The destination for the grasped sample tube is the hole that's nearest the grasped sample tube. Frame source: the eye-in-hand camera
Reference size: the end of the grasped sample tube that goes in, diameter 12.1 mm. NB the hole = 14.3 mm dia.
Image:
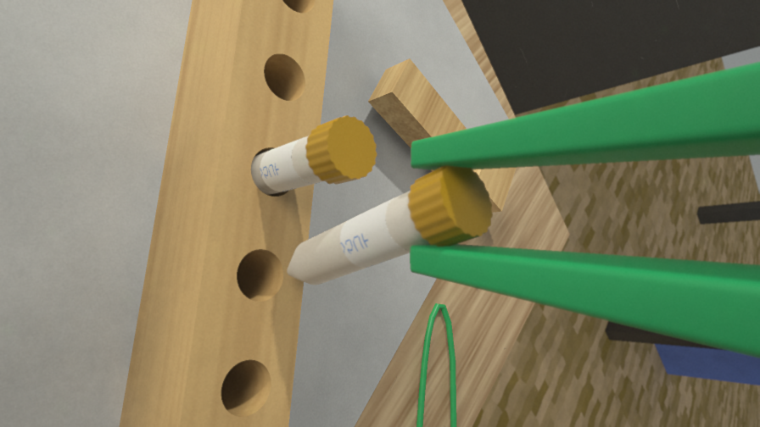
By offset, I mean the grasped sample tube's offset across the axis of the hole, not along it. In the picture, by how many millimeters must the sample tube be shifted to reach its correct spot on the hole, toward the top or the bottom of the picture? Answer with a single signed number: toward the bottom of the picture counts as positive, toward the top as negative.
+0.9 mm
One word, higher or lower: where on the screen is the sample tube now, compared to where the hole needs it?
higher
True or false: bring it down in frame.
True
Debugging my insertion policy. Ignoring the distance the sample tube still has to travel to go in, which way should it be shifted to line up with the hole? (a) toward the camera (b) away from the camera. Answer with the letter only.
a
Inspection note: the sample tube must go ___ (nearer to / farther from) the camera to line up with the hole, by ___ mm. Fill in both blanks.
Nearer to, 8.0 mm
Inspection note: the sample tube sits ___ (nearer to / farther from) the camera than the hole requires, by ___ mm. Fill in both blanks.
Farther from, 8.0 mm
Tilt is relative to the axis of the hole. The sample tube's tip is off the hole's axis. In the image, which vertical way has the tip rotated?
Down
